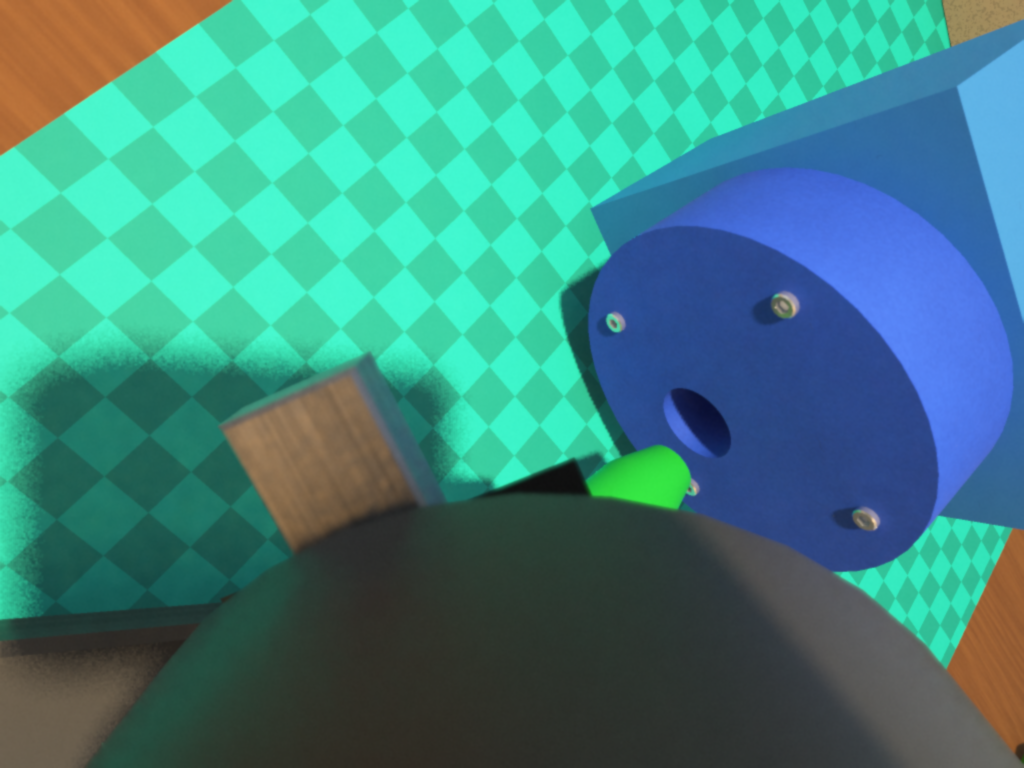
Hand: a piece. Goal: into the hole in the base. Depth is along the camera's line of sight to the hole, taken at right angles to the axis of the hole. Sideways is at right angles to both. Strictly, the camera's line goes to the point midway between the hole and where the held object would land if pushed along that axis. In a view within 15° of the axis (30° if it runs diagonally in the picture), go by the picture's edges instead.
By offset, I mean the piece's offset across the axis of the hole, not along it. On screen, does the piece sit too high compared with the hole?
No
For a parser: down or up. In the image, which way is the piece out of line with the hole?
down
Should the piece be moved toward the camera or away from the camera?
toward the camera
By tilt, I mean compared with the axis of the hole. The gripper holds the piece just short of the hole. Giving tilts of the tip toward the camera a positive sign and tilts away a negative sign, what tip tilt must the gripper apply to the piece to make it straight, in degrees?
+4°
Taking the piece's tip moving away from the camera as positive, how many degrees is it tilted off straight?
4°
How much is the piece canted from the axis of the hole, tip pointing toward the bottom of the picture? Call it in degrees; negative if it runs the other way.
0
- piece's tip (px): [668, 468]
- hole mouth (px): [696, 423]
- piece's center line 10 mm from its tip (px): [635, 496]
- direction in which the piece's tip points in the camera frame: [0.73, -0.48, 0.50]
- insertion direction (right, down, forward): [0.74, -0.51, 0.44]
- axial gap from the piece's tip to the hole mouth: 10.1 mm
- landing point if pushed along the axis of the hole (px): [700, 439]
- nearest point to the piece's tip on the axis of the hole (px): [663, 451]
